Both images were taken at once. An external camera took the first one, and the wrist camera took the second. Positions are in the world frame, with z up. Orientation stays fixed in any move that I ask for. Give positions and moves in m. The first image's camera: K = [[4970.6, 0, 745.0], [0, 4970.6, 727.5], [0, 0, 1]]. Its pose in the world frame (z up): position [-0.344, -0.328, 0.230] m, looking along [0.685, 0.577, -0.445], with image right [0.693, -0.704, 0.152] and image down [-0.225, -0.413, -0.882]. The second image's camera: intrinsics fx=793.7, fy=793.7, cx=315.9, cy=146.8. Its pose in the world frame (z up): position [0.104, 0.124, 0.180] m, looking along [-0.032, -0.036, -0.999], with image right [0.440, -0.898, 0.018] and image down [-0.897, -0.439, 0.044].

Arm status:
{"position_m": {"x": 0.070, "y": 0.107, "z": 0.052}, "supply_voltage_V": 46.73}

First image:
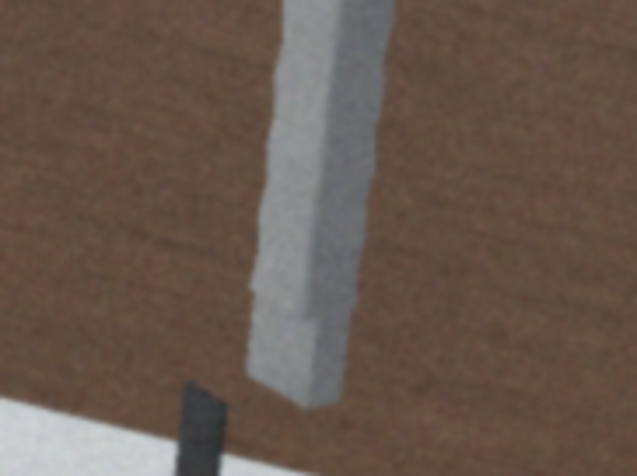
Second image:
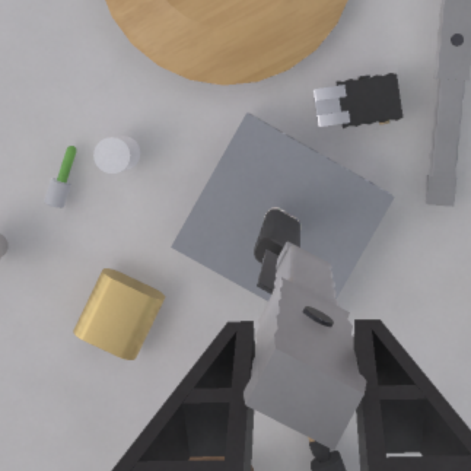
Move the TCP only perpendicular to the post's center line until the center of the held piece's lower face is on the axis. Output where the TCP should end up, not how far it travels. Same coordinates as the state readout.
{"x": 0.059, "y": 0.111, "z": 0.052}
